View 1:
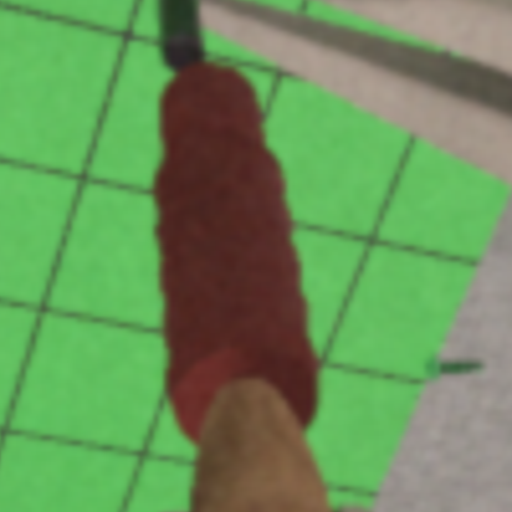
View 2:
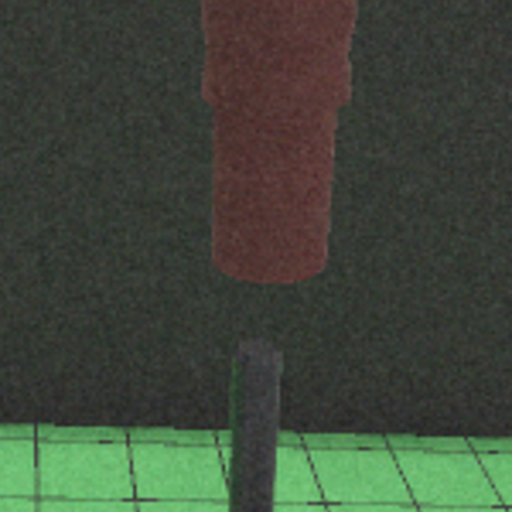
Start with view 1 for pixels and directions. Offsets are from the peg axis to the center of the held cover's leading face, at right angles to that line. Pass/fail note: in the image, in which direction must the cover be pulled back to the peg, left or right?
Left
